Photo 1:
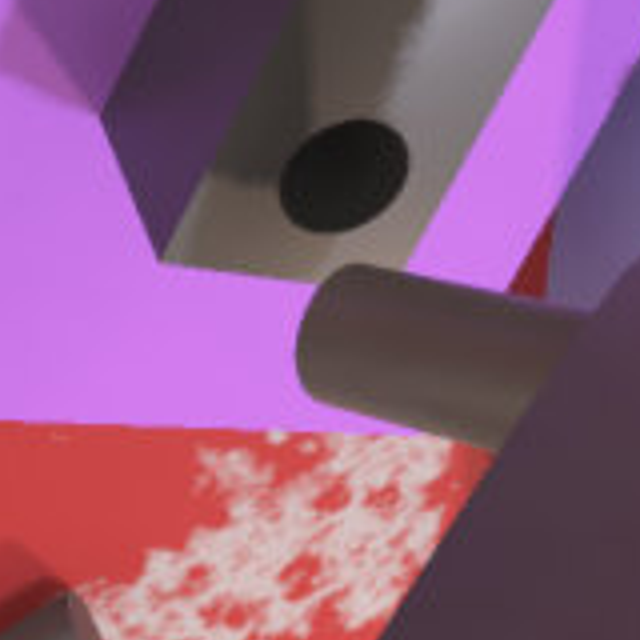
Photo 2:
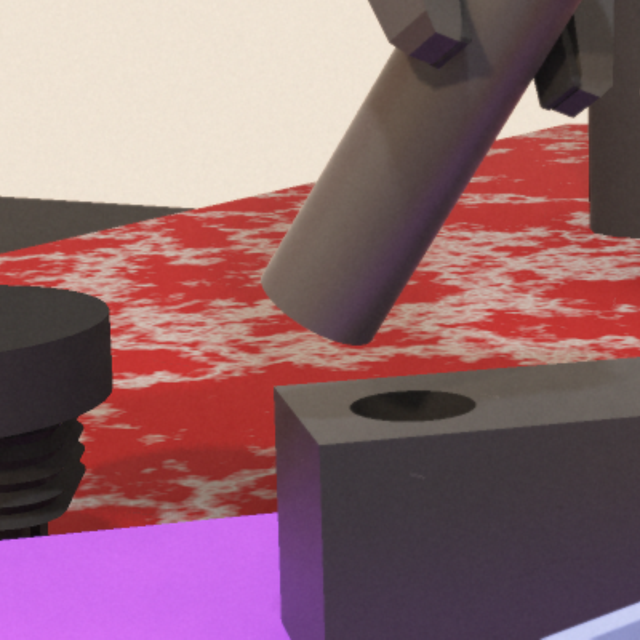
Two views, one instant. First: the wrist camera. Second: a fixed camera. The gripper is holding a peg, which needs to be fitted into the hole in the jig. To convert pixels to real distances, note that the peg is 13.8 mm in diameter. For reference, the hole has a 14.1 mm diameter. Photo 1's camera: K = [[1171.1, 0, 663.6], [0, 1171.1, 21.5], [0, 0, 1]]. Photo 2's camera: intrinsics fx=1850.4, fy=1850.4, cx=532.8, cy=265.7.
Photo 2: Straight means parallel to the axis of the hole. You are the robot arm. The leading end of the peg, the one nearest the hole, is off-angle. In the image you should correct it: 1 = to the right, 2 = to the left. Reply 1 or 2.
1
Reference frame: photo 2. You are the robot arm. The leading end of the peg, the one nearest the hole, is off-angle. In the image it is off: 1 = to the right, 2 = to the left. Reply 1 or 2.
2
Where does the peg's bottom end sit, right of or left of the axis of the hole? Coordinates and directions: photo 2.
Left
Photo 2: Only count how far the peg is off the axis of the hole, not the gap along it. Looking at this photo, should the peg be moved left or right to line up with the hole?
It should be moved right.
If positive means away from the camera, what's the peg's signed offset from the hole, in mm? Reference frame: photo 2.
-2.8 mm
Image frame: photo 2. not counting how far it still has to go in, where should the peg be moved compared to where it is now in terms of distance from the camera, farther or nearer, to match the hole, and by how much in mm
farther, 2.8 mm
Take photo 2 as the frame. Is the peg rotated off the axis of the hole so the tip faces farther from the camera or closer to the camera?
Farther
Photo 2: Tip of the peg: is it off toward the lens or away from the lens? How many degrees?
Away from the lens, 13.6°
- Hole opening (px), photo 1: (346, 177)
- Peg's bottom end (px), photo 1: (346, 333)
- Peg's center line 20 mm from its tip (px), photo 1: (514, 374)
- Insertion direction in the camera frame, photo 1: [-0.55, -0.44, 0.71]
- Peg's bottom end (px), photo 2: (317, 306)
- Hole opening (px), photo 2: (413, 405)
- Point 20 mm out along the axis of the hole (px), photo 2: (409, 228)
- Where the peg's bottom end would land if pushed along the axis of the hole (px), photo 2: (320, 414)
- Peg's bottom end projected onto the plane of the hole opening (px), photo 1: (306, 261)
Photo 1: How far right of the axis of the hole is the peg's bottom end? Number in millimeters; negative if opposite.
-7.8
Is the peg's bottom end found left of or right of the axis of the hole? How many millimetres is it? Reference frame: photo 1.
Left, 7.8 mm
